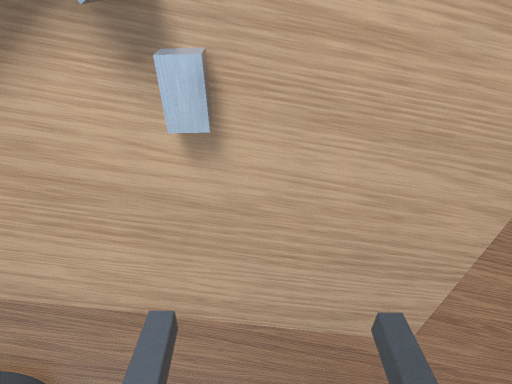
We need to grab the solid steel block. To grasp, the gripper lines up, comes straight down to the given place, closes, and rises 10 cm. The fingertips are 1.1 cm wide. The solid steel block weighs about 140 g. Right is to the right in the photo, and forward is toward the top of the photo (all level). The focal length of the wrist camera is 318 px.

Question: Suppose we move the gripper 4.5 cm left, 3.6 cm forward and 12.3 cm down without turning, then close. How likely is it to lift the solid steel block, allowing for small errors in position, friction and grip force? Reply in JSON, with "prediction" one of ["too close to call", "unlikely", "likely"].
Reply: {"prediction": "likely"}

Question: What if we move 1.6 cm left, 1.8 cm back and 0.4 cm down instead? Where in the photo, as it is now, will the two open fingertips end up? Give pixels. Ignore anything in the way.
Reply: (143, 339) and (319, 340)

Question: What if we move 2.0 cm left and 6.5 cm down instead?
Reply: (162, 204) and (295, 207)

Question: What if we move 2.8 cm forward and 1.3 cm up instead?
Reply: (150, 301) and (413, 304)

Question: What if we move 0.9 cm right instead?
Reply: (202, 320) and (399, 321)
